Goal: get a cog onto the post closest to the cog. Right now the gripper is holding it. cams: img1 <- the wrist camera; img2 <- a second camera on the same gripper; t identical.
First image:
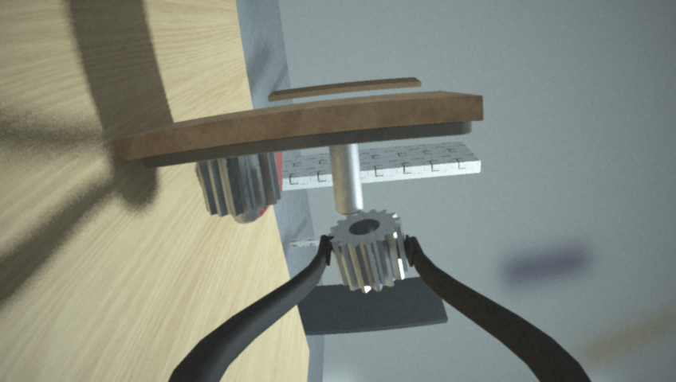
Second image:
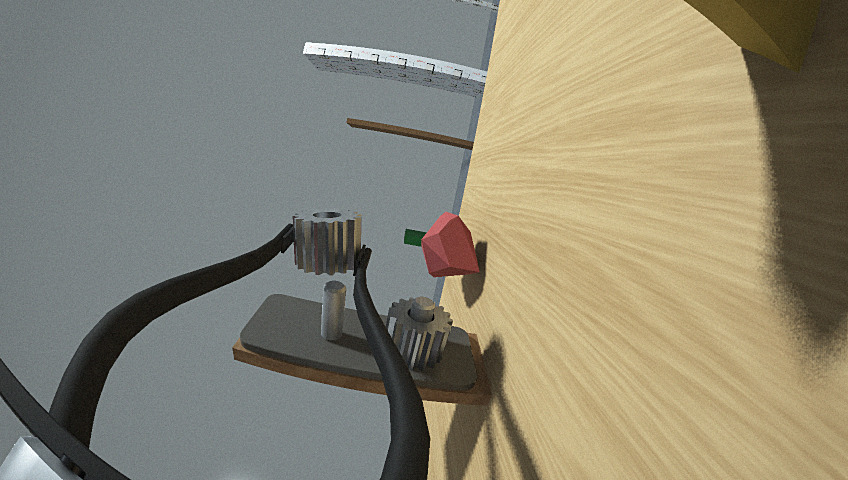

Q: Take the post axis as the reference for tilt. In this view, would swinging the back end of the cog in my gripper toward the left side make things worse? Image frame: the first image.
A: No
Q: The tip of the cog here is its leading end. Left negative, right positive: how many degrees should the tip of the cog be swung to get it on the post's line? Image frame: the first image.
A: 7.5°
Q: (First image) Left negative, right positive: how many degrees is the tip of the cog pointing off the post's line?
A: -7.5°
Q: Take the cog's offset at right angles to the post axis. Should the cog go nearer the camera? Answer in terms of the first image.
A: Yes
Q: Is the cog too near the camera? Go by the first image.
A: No
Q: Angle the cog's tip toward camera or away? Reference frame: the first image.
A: away
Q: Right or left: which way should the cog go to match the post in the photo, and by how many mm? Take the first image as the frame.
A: Left, 5 mm
